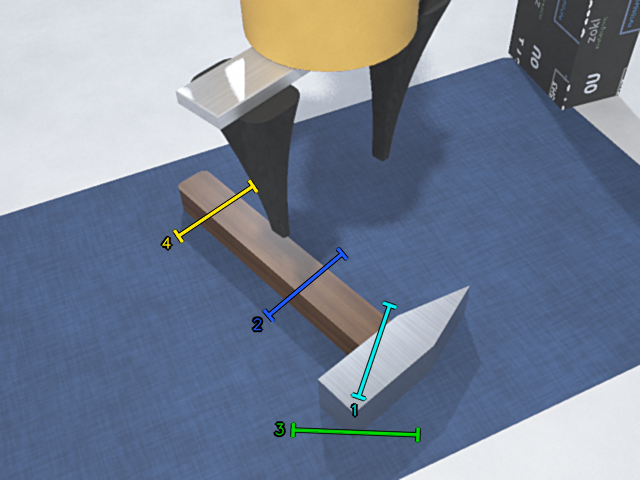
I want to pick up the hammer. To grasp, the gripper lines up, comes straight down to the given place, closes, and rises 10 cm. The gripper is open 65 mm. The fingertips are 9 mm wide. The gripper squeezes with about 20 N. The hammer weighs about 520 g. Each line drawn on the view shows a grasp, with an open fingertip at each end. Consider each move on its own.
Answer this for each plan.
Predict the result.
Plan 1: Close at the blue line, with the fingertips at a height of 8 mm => It swings in the fingers, since they grip too far from its center of mass.
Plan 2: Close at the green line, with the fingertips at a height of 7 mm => It slips out as the fingers close.
